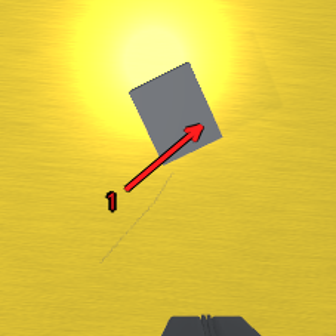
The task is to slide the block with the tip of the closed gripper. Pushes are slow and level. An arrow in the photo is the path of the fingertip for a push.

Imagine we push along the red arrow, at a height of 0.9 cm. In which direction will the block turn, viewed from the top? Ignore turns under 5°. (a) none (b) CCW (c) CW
b
